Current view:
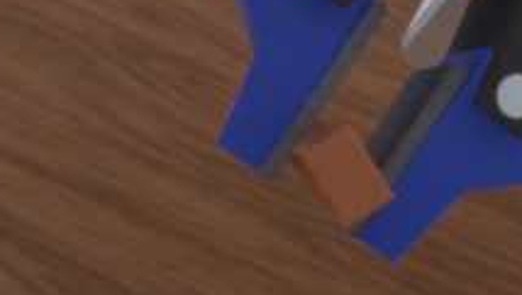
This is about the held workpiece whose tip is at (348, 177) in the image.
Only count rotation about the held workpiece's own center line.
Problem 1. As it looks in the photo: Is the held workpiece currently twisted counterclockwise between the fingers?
No
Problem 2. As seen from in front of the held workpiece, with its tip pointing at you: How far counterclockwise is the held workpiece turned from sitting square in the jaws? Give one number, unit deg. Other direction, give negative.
-23
